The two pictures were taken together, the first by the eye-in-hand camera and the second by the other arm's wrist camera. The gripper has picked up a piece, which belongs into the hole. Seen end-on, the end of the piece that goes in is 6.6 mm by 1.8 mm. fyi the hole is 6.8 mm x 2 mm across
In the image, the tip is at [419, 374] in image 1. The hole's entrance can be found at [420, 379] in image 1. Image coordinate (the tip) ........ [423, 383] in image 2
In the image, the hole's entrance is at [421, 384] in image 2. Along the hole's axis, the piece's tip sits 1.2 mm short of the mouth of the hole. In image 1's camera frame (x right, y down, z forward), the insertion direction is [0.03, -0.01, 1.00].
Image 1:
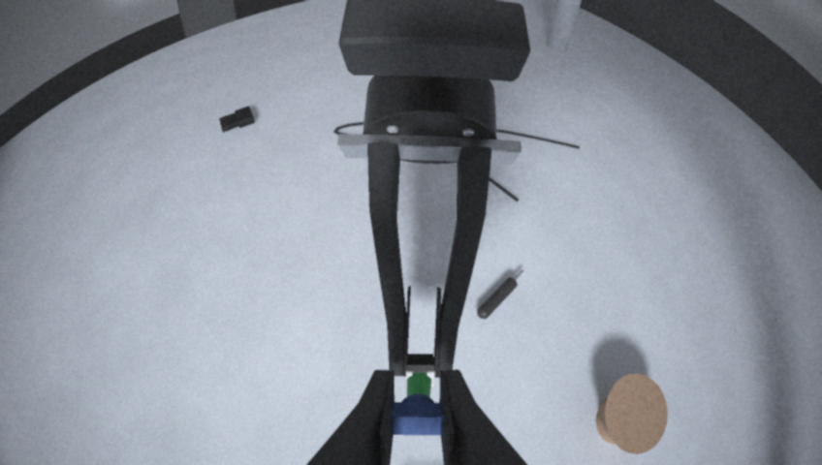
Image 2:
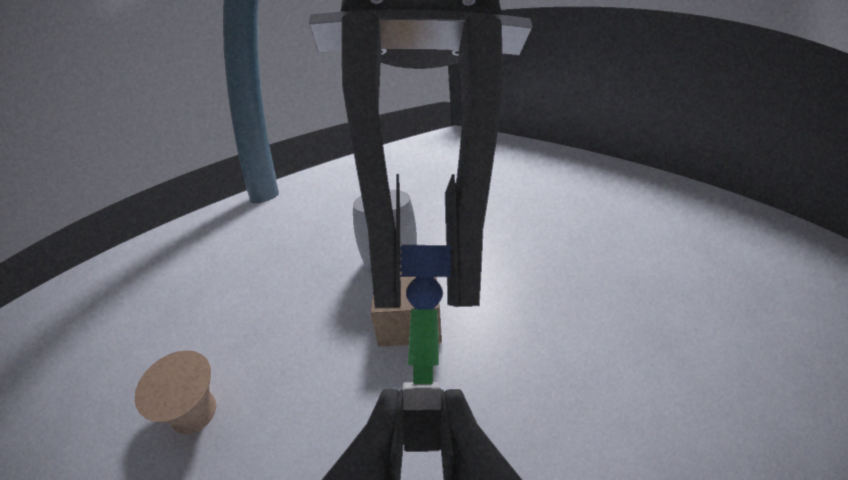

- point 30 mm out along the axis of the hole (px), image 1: [420, 414]
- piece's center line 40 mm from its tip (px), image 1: [416, 418]
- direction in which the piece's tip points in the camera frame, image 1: [0.05, 0.03, 1.00]
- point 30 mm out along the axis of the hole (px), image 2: [421, 296]
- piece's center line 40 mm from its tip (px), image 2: [425, 261]
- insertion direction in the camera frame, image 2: [0.01, 0.99, -0.14]
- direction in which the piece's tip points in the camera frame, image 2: [-0.02, 0.99, -0.10]
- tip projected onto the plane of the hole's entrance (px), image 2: [423, 387]
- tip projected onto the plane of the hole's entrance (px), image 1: [419, 373]
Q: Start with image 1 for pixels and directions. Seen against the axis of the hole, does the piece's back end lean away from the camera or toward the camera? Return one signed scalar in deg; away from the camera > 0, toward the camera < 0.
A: -2
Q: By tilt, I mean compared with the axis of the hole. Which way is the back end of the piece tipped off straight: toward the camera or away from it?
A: The back end is tipped toward the camera.
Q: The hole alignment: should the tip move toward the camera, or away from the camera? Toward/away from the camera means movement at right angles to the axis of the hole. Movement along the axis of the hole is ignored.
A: away
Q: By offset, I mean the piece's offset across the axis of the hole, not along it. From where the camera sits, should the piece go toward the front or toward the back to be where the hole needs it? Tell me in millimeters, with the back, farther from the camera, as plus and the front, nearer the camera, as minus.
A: +3.1 mm
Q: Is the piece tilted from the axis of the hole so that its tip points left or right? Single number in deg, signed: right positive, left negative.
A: 1
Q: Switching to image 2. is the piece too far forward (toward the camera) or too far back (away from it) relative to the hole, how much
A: too far forward, 3.1 mm
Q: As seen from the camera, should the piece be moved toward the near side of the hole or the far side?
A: far
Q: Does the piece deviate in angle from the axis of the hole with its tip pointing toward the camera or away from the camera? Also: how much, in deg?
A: away, 2°
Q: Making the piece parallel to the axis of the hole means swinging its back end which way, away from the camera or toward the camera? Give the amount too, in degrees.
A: away, 2°
